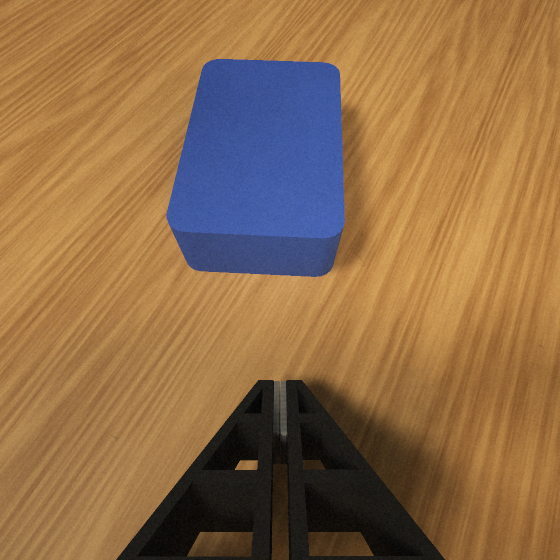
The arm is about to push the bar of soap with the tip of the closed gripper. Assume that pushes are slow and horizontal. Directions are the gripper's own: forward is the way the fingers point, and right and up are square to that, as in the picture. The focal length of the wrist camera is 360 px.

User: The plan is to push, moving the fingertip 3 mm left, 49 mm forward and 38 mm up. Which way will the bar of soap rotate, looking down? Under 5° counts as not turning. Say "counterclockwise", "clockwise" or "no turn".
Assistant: no turn

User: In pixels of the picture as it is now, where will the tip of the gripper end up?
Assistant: (270, 218)

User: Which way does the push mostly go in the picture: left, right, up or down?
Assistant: up

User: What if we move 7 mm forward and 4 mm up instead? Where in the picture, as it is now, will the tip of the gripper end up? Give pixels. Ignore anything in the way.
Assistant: (280, 367)

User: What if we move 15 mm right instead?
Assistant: (332, 393)

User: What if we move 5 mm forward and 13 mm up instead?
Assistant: (279, 345)

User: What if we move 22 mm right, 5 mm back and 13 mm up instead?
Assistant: (364, 370)
